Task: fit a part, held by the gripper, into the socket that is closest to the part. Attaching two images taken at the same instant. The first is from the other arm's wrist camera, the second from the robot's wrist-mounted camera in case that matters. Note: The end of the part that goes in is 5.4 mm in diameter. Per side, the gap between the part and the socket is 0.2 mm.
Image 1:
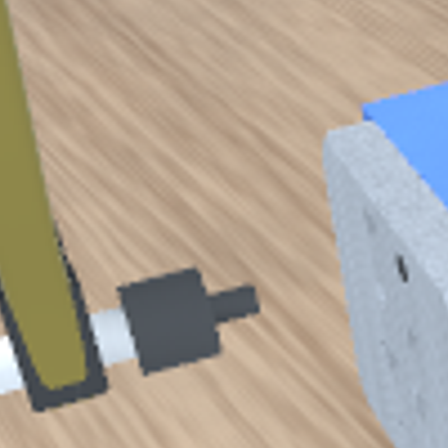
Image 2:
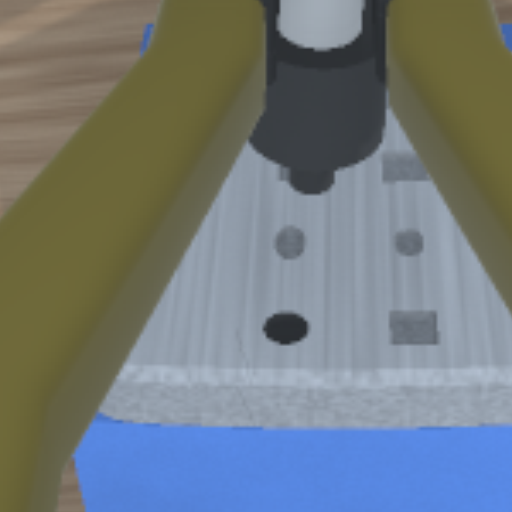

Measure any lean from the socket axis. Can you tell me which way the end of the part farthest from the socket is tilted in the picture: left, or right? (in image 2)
Right
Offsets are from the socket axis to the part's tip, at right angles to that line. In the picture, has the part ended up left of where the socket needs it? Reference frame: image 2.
No
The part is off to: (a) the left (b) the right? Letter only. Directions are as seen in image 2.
b
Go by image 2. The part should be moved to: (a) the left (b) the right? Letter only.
a
